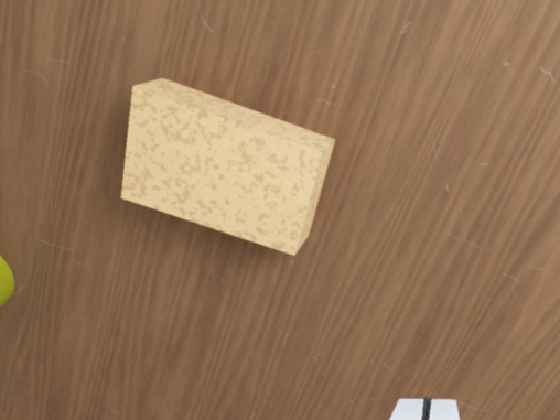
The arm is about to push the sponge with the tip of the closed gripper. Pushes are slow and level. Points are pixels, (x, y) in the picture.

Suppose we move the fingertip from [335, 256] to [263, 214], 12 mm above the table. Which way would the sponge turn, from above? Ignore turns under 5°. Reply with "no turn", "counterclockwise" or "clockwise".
clockwise
